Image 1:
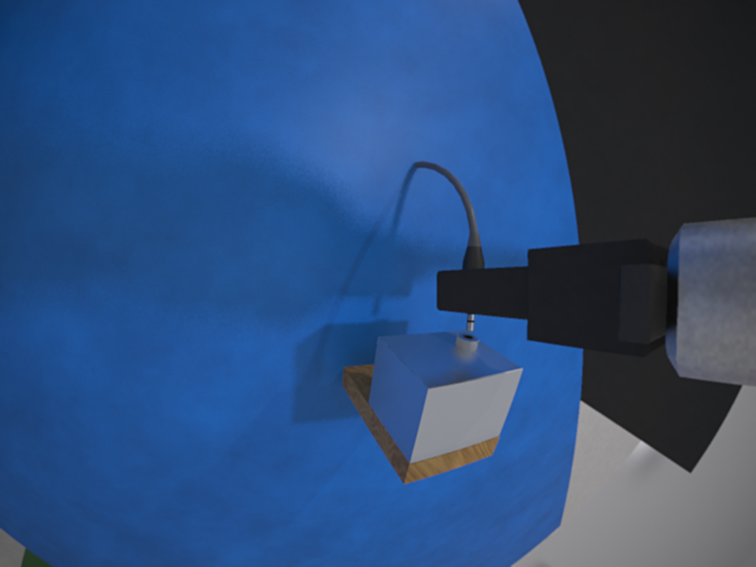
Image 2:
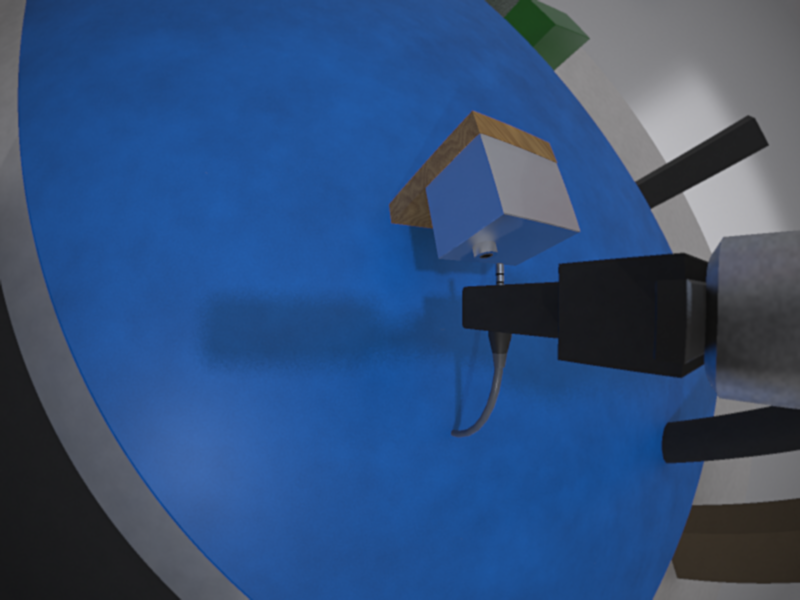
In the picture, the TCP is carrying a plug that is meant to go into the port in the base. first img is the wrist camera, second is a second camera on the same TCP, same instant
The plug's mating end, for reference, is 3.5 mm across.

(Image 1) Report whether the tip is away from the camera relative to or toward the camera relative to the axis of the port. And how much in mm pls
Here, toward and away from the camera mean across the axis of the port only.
4.9 mm toward
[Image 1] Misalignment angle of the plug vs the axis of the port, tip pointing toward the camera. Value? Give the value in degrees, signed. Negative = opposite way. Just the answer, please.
11
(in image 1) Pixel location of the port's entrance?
(468, 337)
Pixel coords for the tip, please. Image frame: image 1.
(469, 331)
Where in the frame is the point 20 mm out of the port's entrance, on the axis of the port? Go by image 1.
(477, 296)
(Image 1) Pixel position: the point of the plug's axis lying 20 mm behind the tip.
(472, 286)
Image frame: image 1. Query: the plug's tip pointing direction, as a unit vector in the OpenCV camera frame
[-0.04, 1.00, 0.02]
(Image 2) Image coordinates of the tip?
(499, 263)
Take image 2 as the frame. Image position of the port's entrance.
(486, 255)
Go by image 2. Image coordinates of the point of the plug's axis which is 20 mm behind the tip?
(500, 310)
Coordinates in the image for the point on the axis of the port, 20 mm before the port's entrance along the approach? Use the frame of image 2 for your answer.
(495, 300)
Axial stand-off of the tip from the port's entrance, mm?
4.6 mm
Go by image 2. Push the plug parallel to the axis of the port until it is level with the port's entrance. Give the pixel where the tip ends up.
(497, 253)
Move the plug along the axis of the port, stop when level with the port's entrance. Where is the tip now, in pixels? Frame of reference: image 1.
(467, 340)
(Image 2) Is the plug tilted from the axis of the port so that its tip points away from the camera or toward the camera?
toward
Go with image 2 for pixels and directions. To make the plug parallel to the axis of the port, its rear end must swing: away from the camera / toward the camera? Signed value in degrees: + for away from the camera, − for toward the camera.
-9
